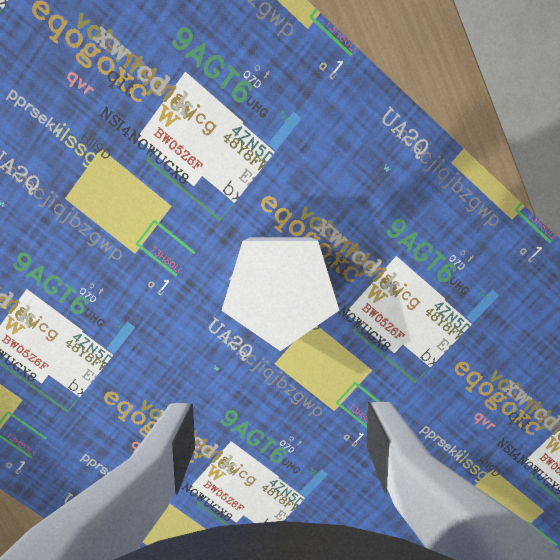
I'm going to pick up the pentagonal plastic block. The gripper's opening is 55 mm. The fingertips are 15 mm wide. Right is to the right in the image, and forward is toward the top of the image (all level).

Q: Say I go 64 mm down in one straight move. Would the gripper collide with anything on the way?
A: No.
